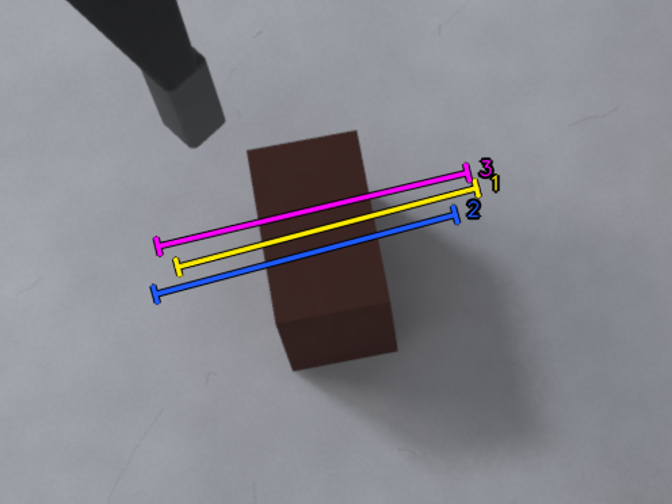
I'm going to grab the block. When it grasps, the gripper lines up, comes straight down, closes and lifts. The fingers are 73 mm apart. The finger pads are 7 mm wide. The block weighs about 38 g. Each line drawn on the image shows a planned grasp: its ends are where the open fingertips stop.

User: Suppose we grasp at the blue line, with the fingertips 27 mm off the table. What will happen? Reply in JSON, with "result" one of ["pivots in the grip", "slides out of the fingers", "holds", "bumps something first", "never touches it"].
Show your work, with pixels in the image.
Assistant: Open fingertips: (155, 294) and (455, 214)
Way in: clear.
The fingers overlap it by 9 mm from their tips.
Width at the pads: 27 mm
Once gripped, the pads press on it head-on.
Weight: about 38 g
Center of mass: (324, 253), 3 mm horizontally from the middle of where it's gripped
The pads can hold that.
Answer: {"result": "holds"}
